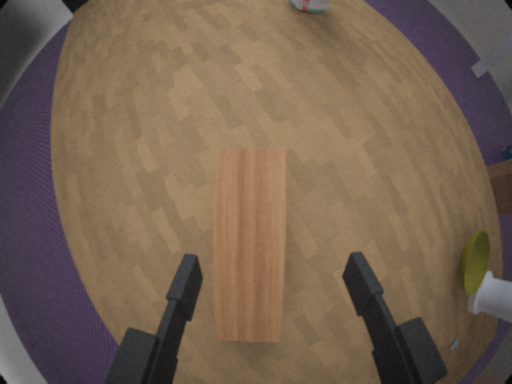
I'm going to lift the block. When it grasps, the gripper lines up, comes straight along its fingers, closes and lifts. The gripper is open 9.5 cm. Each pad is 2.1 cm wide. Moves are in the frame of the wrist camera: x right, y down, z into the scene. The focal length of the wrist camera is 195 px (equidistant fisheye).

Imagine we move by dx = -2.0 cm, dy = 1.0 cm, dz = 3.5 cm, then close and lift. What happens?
It's held firmly, and lifts cleanly.

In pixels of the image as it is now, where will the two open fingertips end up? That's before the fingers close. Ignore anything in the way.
[190, 261] and [304, 263]
